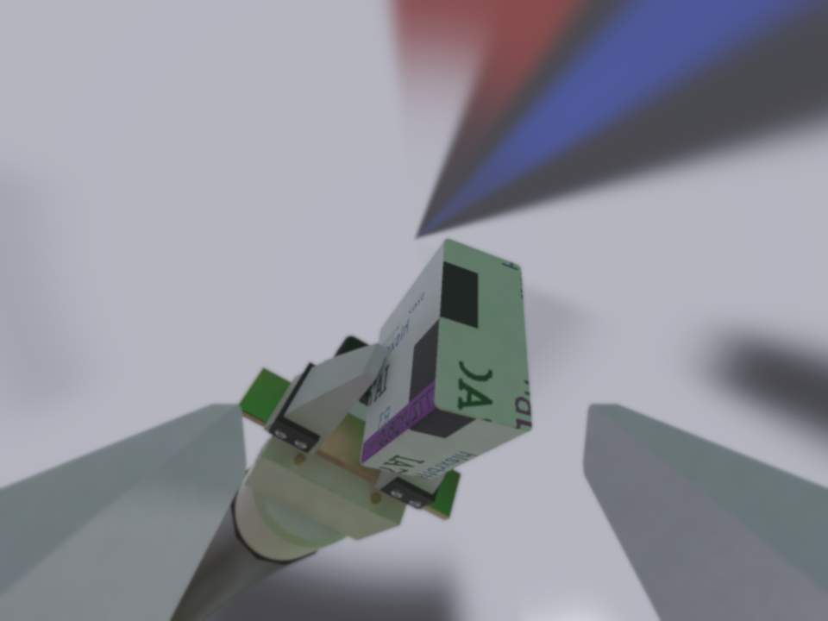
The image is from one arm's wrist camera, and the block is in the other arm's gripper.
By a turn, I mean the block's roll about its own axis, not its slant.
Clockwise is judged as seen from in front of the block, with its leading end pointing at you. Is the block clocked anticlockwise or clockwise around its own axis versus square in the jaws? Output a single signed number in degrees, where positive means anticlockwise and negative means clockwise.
+15.0
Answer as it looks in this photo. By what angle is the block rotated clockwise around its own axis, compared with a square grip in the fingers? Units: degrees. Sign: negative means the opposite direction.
-15.0
